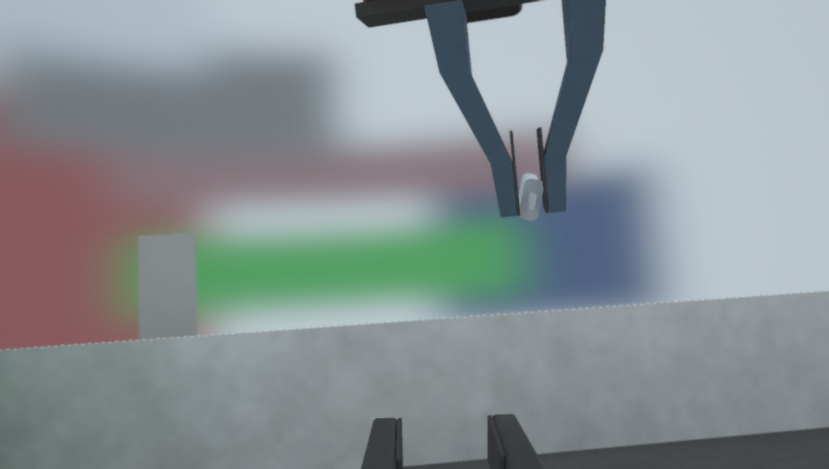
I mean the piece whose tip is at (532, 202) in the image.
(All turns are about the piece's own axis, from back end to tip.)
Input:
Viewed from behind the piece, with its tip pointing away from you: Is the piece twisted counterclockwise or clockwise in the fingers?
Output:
counterclockwise

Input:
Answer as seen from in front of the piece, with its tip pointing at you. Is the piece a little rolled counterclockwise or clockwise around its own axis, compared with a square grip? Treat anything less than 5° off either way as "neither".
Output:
clockwise
